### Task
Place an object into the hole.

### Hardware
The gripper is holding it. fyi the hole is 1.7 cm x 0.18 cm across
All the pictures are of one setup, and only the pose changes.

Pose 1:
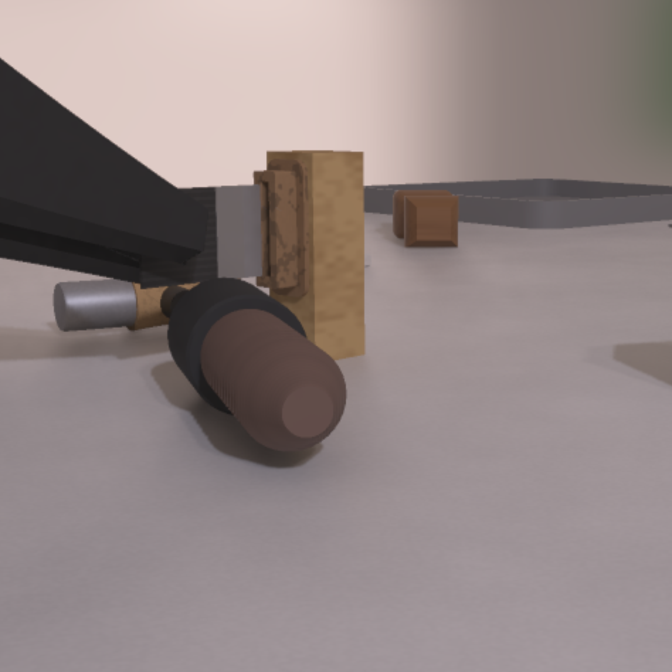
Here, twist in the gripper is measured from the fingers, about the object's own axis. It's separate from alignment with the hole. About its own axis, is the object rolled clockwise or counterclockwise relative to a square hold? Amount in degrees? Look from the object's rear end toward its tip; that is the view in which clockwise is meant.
Clockwise, 23.2°
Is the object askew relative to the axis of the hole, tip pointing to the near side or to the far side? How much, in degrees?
Near side, 0.3°
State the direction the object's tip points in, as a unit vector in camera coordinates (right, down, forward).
[0.65, -0.15, 0.74]
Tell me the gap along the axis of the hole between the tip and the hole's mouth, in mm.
1 mm

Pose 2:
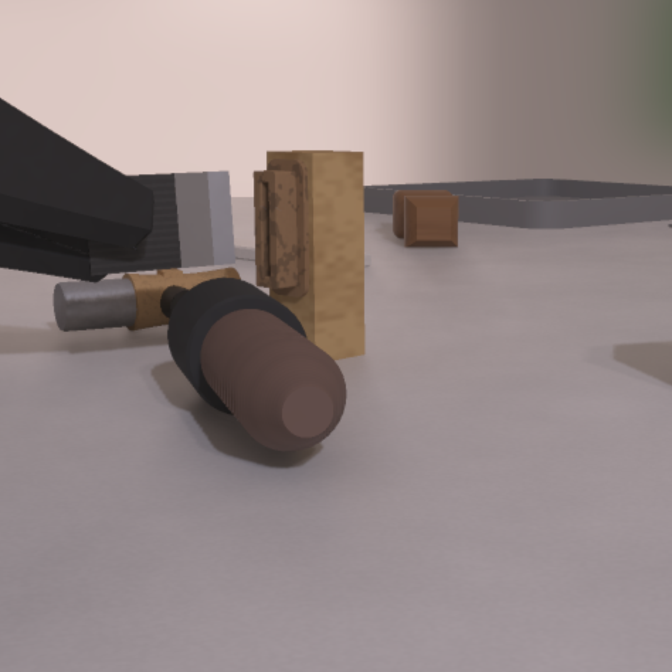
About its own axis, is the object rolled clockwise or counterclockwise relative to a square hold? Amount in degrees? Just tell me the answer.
Clockwise, 30.6°
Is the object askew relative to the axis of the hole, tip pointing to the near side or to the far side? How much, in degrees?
Near side, 18.0°
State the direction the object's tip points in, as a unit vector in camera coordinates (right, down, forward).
[0.85, -0.13, 0.51]
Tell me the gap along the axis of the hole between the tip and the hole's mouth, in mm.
7 mm

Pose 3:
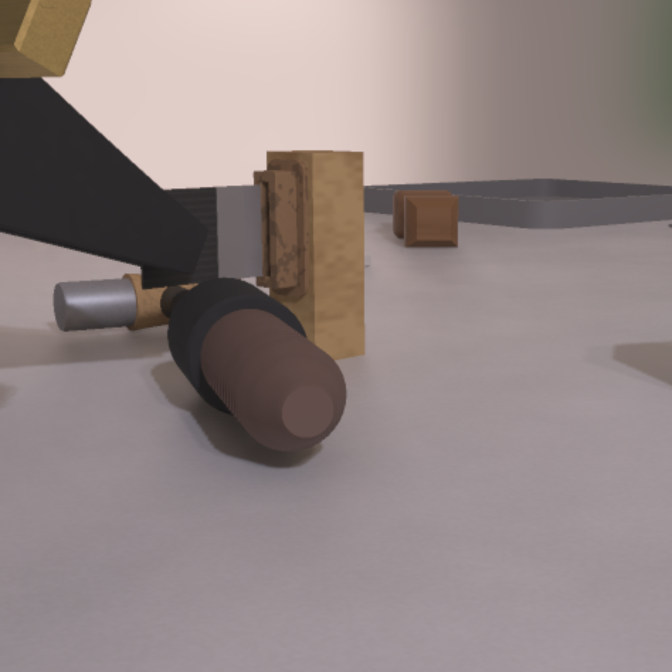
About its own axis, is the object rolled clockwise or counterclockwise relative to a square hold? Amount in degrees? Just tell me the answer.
0.0°
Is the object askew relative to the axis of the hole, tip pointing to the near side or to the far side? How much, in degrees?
0.0°
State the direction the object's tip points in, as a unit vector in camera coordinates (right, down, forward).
[0.65, -0.16, 0.75]
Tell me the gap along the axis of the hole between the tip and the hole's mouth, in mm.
1 mm

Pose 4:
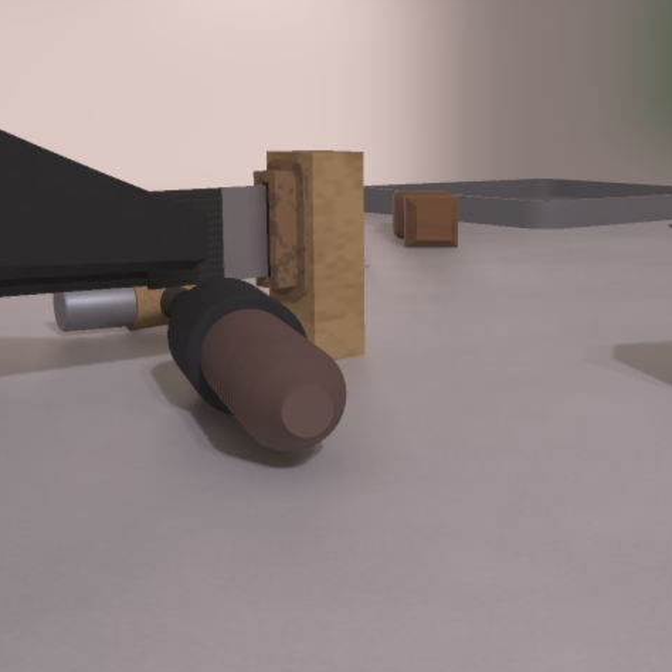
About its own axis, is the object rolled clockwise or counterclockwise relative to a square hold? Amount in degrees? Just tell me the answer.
Clockwise, 20.5°
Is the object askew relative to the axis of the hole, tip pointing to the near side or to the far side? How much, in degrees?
0.0°
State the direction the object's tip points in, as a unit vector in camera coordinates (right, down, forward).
[0.65, -0.16, 0.75]
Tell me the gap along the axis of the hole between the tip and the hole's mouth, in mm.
0 mm

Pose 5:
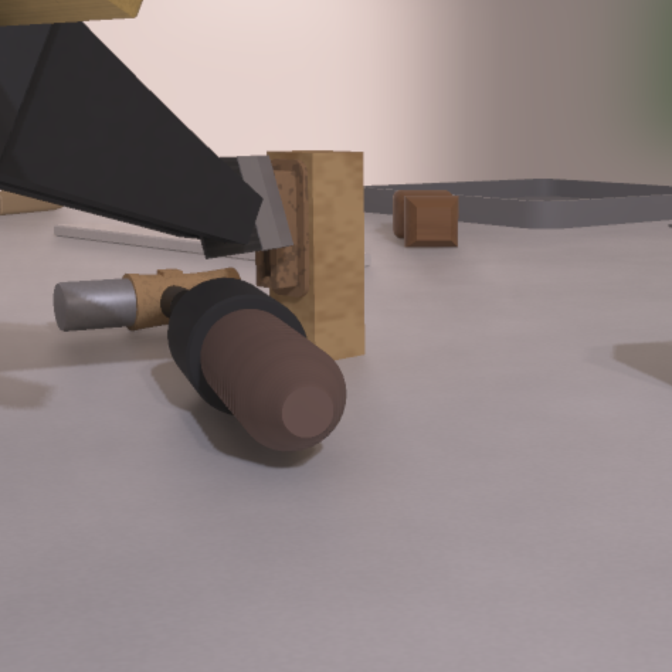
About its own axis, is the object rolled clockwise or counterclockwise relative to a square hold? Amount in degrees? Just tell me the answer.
Counterclockwise, 17.4°
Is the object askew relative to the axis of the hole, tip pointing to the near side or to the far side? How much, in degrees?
Far side, 16.6°
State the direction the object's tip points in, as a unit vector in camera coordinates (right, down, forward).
[0.40, -0.18, 0.90]
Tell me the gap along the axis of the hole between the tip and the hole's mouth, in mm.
1 mm

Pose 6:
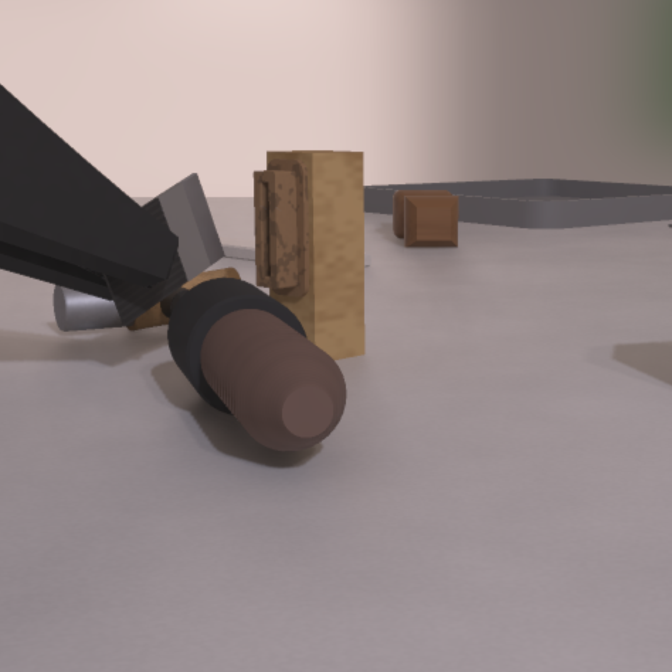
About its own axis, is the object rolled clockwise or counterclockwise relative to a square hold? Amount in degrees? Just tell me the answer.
Clockwise, 19.9°
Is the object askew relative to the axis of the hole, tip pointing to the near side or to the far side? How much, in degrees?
Far side, 3.0°
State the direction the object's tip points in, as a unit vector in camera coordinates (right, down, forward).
[0.53, -0.53, 0.66]
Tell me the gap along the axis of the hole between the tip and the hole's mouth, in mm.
7 mm
